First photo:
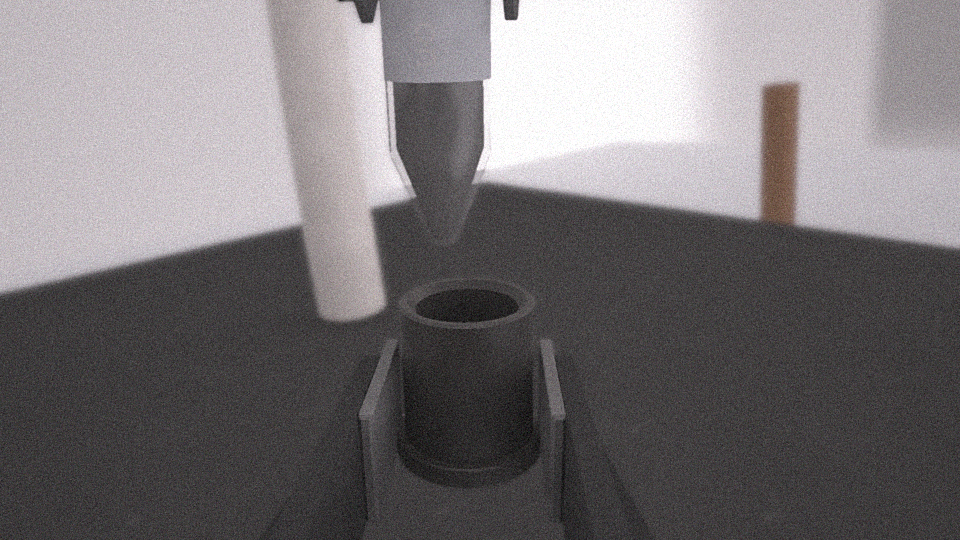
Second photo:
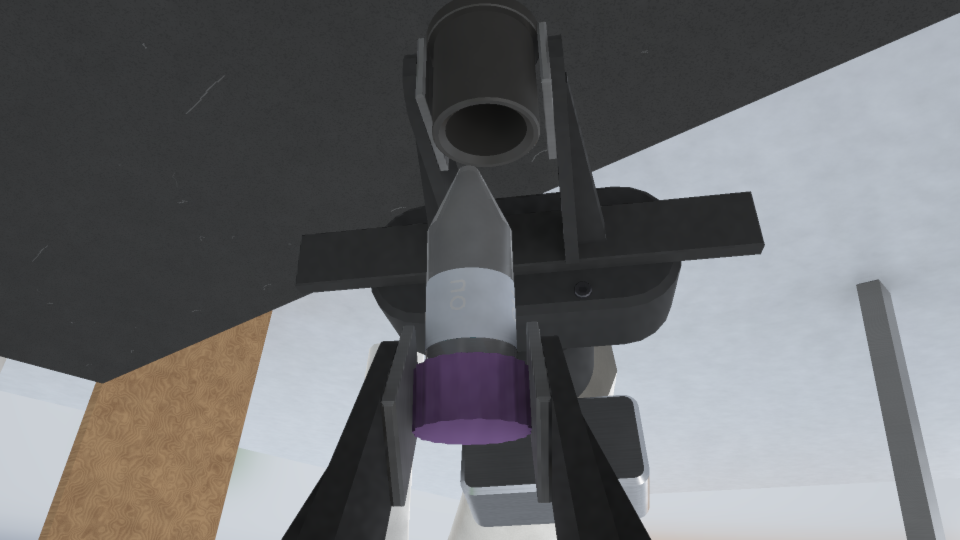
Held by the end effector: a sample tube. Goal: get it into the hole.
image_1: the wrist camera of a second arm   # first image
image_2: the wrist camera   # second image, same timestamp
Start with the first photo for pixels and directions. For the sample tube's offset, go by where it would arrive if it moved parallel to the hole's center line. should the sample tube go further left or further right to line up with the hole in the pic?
further right

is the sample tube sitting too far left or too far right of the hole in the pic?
too far left

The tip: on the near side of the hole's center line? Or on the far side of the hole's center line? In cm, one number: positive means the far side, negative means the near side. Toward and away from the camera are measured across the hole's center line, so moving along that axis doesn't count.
0.15

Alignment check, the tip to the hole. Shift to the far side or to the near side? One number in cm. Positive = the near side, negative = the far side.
0.15

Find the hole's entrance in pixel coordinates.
(466, 299)

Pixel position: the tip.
(443, 241)

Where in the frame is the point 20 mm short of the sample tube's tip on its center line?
(438, 101)

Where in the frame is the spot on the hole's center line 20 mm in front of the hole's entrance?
(464, 164)

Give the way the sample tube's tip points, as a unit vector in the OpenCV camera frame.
[0.02, 0.94, 0.34]

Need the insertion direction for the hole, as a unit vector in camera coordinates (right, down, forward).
[0.01, 0.95, 0.32]

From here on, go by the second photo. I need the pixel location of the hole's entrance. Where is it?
(486, 136)

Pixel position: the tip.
(468, 171)

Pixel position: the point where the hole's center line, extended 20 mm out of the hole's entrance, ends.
(488, 227)

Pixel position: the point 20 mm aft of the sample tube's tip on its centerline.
(470, 270)

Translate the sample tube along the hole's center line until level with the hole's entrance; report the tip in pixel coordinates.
(468, 133)

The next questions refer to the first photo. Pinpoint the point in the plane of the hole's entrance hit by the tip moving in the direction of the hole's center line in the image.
(445, 296)

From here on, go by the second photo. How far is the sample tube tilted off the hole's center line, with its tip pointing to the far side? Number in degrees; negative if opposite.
-1

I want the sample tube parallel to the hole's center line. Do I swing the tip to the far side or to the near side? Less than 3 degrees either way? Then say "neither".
neither

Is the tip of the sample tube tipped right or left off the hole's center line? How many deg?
0 degrees
